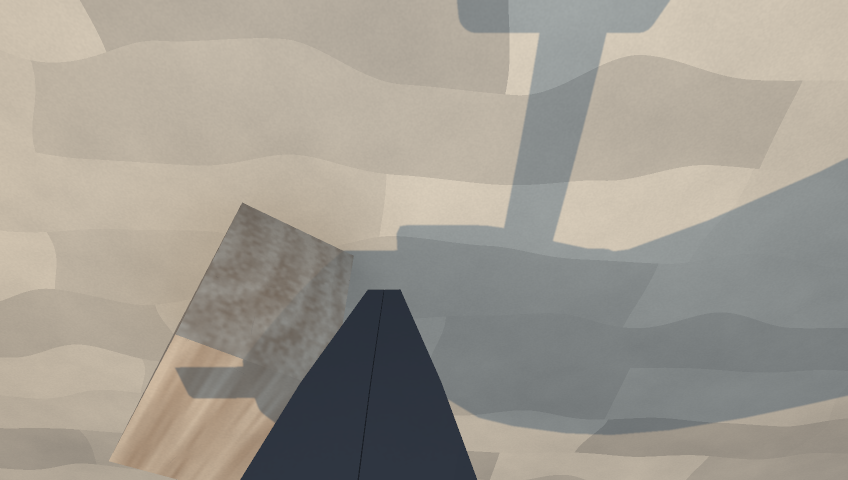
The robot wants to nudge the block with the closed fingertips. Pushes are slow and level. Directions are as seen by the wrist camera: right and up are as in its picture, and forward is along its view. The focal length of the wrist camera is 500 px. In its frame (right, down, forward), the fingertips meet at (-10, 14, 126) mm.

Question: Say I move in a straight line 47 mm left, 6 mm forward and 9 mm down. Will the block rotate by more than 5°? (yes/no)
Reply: yes

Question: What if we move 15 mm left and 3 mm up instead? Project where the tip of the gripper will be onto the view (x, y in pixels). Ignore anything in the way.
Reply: (324, 282)
